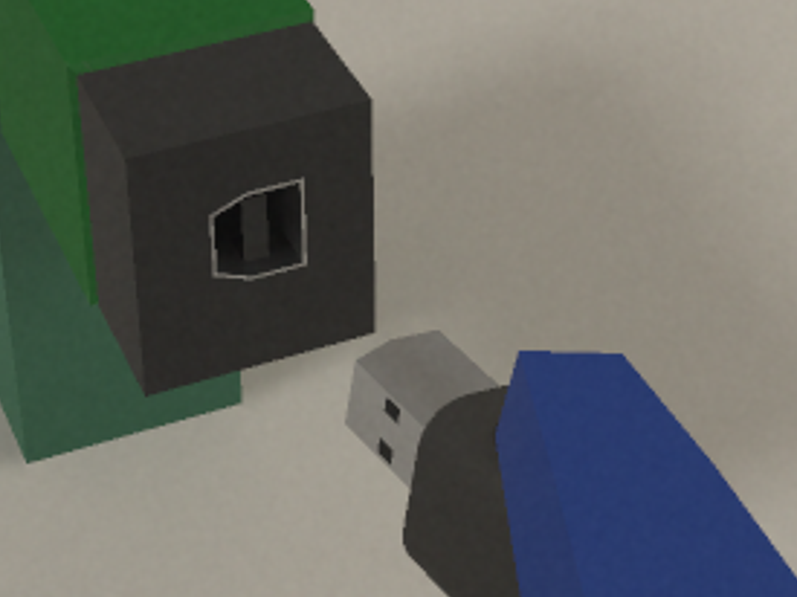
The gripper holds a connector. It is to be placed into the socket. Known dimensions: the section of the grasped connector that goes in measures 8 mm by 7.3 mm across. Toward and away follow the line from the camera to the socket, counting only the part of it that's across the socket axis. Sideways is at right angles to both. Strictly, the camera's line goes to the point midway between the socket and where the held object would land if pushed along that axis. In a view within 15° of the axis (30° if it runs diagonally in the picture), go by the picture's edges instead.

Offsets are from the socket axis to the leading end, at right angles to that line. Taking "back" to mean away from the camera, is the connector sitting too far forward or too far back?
too far back
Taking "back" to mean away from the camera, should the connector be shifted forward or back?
forward
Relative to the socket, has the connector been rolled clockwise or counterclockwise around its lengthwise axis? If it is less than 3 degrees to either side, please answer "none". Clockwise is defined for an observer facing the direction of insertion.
Clockwise
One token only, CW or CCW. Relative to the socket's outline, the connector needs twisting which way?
CCW
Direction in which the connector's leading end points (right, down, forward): [-0.54, -0.43, 0.72]
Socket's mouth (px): [258, 233]
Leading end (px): [388, 381]
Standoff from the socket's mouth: 21 mm
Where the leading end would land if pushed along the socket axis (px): [288, 227]
